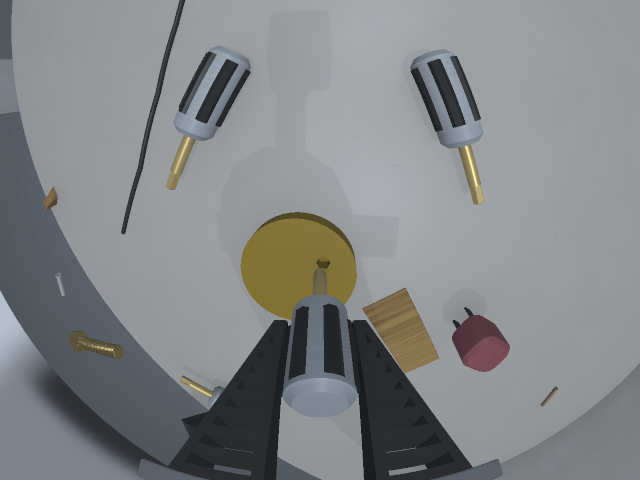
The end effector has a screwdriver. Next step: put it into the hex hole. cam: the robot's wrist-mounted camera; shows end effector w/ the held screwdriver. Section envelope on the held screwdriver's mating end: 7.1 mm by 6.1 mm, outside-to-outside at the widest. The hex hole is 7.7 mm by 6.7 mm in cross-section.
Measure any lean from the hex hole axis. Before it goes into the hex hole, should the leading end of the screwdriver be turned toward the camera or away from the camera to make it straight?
away
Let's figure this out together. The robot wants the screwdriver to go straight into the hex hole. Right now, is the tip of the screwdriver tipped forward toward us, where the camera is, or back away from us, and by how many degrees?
Forward toward us, 2.2 degrees.
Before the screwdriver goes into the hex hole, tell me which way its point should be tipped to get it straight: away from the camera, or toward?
Away
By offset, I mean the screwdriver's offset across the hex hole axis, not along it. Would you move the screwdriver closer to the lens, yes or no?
Yes
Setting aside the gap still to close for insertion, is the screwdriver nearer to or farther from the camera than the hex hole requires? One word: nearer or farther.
farther
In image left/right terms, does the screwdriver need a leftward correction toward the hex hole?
No
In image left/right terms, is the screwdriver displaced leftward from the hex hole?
Yes
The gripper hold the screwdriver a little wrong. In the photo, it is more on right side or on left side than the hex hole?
Left side
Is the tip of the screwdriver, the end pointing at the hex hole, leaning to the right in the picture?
No
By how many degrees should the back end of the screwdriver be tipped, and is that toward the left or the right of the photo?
3.6°, toward the left.
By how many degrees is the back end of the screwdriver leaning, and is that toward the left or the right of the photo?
3.6°, toward the right.
